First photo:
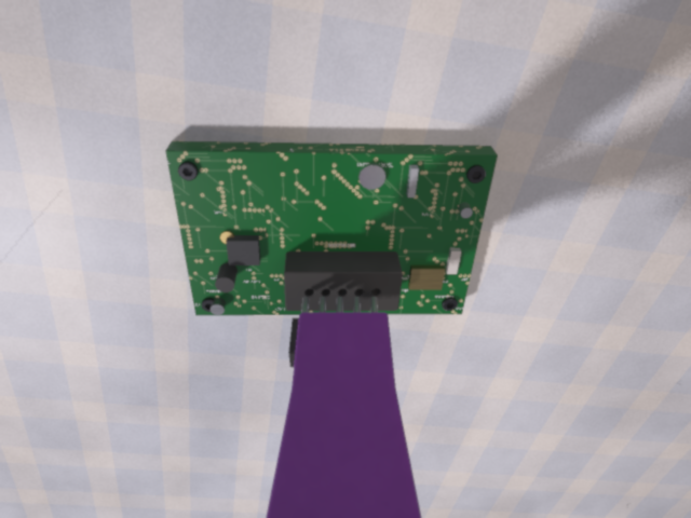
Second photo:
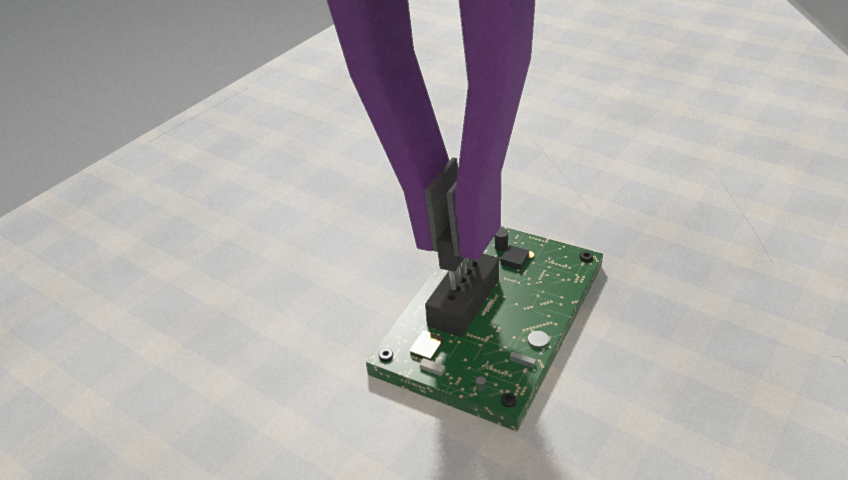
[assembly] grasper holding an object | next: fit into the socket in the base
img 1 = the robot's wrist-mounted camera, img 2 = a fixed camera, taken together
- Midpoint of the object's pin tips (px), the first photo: [339, 298]
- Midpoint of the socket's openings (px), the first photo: [343, 292]
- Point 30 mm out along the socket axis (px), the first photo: [348, 366]
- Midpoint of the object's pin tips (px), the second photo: [464, 272]
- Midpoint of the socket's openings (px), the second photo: [462, 280]
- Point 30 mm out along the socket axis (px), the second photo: [460, 218]
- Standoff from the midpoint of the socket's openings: 3.3 mm
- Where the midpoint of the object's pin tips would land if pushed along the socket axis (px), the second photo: [464, 278]
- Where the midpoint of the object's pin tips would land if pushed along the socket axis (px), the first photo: [339, 292]
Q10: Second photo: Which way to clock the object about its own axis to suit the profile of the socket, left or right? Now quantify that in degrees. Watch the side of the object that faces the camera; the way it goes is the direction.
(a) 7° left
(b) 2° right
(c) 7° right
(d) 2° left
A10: d
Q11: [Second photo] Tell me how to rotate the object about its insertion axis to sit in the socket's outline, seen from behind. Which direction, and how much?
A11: Clockwise, 2 degrees
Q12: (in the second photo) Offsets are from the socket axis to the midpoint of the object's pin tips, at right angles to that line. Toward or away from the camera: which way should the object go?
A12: Toward the camera
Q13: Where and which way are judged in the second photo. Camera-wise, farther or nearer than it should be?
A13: Farther
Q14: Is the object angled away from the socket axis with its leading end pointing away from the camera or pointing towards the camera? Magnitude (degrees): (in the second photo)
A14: Towards, 4°
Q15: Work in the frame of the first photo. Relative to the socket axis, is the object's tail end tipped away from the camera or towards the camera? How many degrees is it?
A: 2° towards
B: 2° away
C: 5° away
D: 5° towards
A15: C
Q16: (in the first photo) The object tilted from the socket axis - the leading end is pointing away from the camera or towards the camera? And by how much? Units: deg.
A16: Towards, 5°
